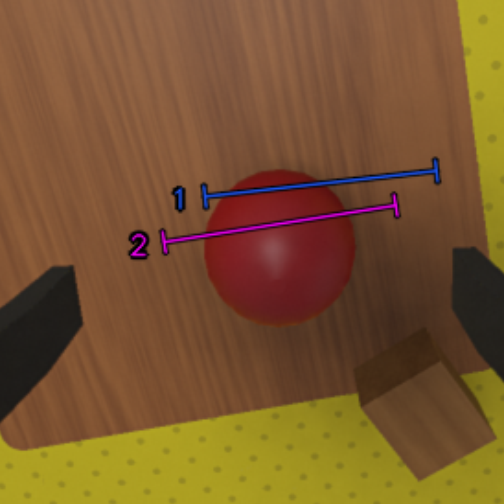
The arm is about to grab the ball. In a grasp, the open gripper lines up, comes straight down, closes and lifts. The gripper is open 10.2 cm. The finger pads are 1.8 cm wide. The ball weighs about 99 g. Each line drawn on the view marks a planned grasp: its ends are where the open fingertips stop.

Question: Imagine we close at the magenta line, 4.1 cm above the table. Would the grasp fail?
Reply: No.
